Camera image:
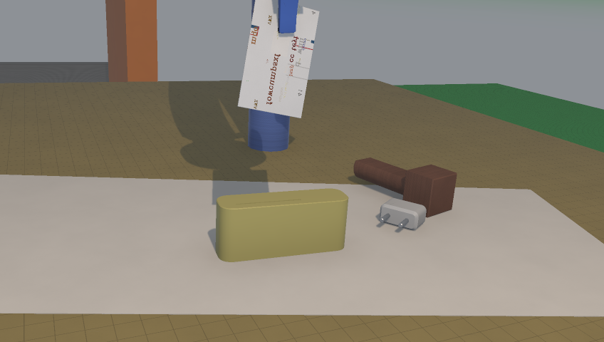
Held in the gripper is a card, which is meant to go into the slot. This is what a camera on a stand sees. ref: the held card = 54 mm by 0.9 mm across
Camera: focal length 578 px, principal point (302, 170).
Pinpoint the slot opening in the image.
(268, 201)
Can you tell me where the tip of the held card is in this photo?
(270, 112)
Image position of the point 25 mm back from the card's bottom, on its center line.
(275, 80)
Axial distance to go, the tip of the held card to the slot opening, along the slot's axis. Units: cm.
7.18 cm
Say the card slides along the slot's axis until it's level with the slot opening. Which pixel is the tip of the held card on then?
(266, 198)
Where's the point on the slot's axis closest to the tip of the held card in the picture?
(272, 114)
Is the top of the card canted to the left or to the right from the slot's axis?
Right
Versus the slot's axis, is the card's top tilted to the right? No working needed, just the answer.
Yes
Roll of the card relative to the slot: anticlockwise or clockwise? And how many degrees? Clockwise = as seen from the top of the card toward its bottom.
Anticlockwise, 3.4°
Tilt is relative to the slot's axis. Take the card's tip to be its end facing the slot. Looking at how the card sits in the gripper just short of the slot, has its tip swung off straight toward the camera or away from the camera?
Its tip has swung 14.1° toward the camera.
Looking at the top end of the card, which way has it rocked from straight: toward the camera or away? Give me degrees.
Away from the camera, 14.1°
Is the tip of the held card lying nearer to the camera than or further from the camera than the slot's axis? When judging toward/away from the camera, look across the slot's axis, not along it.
Further
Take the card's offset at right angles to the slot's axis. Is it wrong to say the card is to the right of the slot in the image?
Yes
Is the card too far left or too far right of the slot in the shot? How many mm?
Left, 2.3 mm
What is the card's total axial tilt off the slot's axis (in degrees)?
15.8°
